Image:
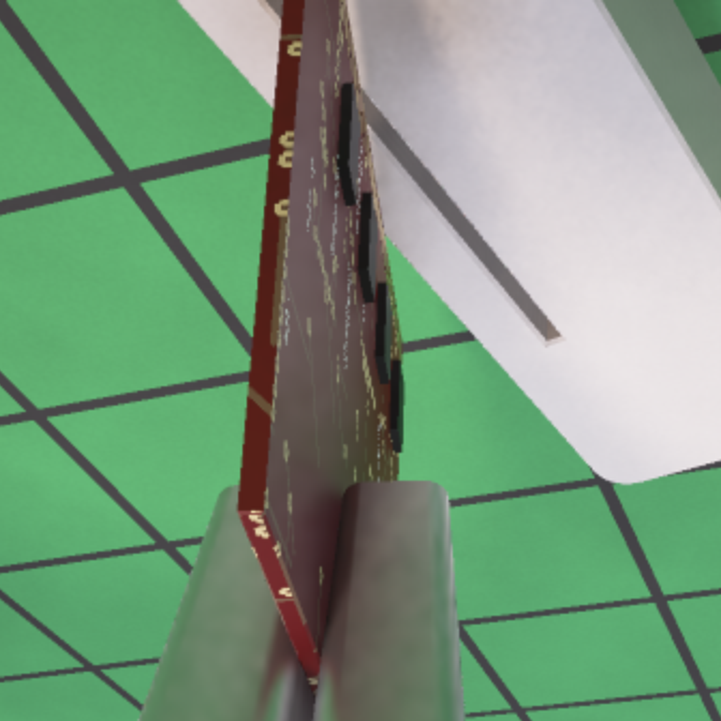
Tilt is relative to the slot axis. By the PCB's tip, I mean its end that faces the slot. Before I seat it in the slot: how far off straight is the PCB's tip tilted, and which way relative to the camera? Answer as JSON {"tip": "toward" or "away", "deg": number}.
{"tip": "toward", "deg": 3.8}
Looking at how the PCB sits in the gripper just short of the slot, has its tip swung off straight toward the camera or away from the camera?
Its tip has swung 3.8° toward the camera.
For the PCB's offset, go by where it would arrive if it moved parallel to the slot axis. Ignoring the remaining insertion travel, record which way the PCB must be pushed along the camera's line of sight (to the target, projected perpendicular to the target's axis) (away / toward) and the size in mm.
Away, 5 mm
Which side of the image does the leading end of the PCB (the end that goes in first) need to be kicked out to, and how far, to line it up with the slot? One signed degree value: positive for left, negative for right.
-3.6°
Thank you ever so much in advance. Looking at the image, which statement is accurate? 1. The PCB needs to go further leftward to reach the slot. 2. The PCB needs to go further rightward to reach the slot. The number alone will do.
2
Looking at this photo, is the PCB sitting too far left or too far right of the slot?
It's sitting too far left.
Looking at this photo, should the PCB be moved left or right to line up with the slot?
It should be moved right.
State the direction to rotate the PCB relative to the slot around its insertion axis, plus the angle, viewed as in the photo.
counterclockwise, 28.0°
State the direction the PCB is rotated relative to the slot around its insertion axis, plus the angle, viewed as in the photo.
clockwise, 28.0°
